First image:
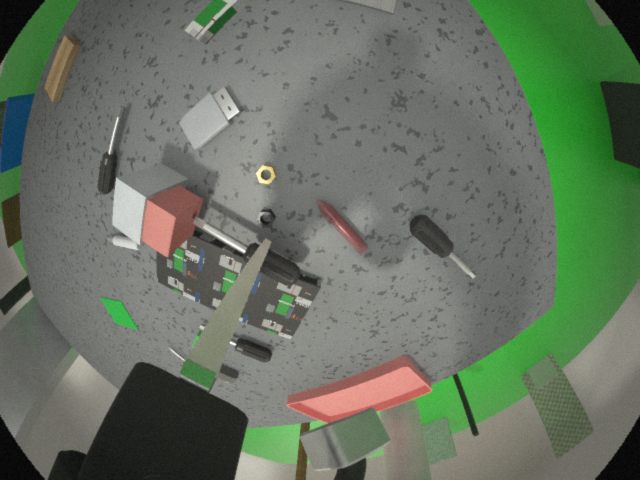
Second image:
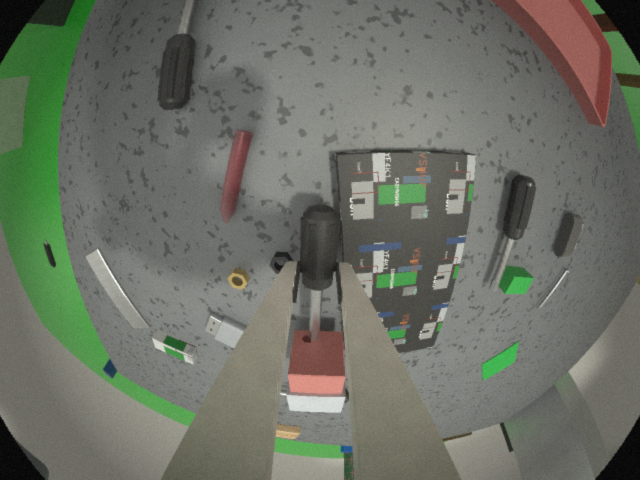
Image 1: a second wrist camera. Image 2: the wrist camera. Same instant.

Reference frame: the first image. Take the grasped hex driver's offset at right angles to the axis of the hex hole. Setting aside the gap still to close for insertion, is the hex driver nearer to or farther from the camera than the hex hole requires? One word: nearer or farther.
farther
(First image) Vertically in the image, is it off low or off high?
Low
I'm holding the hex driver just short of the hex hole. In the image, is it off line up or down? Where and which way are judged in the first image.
down
